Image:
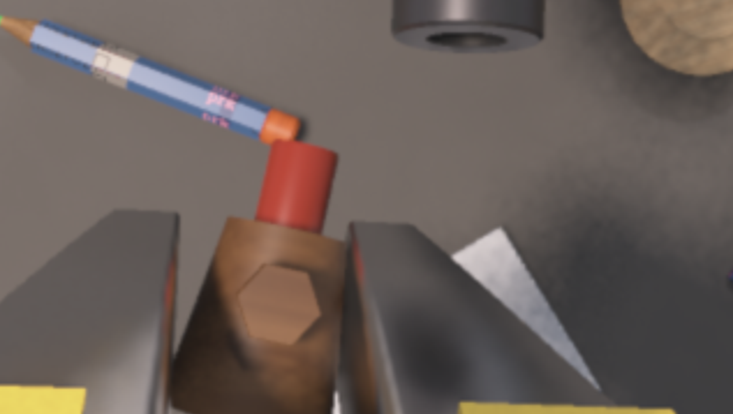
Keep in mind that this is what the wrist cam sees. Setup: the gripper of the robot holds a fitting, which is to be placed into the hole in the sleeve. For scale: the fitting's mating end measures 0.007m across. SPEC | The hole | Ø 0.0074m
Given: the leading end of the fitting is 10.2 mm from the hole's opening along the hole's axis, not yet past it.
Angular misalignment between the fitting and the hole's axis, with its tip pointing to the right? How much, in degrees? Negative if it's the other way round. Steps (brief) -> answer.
Tip at (306, 147)
20 mm back along its center line: (262, 342)
If it were straight, that would be at (296, 346)
The difference has a component of 34.0 px to the left
At about 10.0 px/mm, that's 34.0 / 10.0 = 3.4 mm
Its rear end leans asin(3.4 / 20) = 10° that way, so its tip points to the right
Answer: 10

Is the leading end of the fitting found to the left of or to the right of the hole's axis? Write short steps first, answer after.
Tip at (306, 147), hole at (466, 40)
Gap along the axis ≈ 10.2 mm
Pushed straight in, it lands at (310, 47)
Its miss has a component of 155.1 px to the left
Scale that way ≈ 10.19 px/mm
Offset = 155.1 / 10.19 = 15.2 mm
Answer: left

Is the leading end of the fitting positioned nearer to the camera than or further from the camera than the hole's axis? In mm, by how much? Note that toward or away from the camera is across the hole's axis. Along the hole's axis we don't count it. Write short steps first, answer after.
Tip at (306, 147), hole at (466, 40)
Gap along the axis ≈ 10.2 mm
Pushed straight in, it lands at (310, 47)
Its miss has a component of 13.2 px further from the camera
Scale that way ≈ 1.91 px/mm
Offset = 13.2 / 1.91 = 6.9 mm
Answer: 6.9 mm further
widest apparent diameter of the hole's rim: 77 px
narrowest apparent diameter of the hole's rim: 15 px
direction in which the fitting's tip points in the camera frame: [0.22, -0.97, 0.08]
